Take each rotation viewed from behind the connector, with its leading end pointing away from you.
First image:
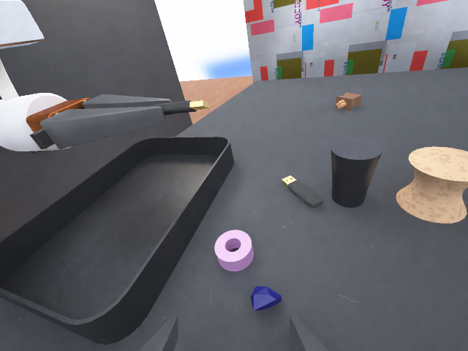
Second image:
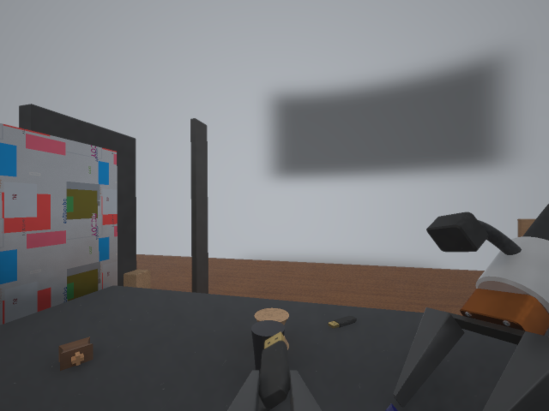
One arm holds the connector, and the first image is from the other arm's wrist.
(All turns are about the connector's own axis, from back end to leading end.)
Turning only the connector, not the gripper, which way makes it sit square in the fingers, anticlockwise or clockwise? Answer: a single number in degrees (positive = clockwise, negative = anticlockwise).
+30.1
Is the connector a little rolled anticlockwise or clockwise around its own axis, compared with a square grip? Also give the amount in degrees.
Anticlockwise, 30.1 deg
